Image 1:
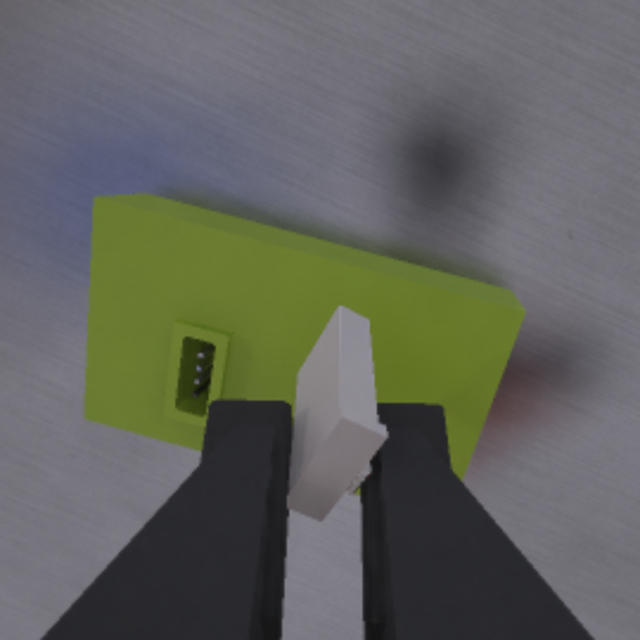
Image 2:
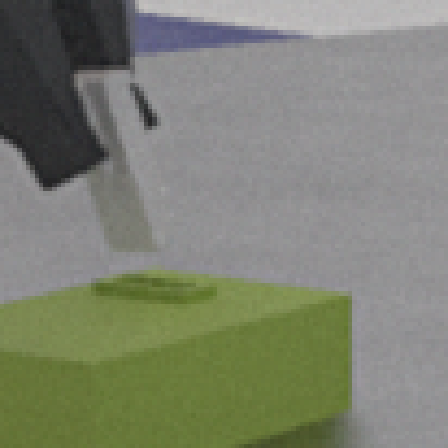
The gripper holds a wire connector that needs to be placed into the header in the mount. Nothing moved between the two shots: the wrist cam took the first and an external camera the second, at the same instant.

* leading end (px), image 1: (332, 347)
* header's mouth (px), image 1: (194, 377)
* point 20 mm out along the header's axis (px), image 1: (147, 418)
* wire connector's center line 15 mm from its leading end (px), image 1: (331, 406)
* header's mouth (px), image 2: (155, 282)
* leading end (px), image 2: (145, 244)
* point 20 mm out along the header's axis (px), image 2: (153, 163)
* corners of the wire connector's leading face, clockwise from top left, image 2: (108, 250), (133, 239), (182, 239), (157, 250)
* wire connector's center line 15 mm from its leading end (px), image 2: (115, 155)
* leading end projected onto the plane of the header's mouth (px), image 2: (146, 314)
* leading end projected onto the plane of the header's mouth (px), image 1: (342, 330)
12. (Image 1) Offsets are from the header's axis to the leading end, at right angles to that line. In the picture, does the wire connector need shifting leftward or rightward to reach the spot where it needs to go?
It needs shifting leftward.
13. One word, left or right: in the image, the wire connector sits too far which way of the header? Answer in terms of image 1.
right
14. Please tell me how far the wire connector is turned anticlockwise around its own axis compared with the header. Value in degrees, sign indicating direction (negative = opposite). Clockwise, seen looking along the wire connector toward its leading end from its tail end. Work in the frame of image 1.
-17.2
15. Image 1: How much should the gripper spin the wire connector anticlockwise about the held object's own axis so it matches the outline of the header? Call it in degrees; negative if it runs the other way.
17.2
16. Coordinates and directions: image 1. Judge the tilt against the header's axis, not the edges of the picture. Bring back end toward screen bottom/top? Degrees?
Toward screen top, 14.8°
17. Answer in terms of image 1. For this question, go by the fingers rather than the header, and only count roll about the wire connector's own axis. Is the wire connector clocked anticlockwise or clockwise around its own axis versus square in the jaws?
clockwise
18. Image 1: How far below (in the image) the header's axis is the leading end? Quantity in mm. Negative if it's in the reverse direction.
-9.1
